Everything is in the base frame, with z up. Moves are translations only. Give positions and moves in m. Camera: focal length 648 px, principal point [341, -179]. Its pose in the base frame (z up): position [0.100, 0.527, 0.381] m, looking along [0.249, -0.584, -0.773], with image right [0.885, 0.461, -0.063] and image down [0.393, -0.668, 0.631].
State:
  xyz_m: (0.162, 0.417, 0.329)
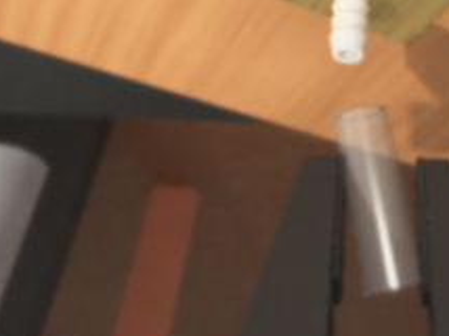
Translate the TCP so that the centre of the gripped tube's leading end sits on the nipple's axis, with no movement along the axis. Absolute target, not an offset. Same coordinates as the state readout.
(0.156, 0.421, 0.329)
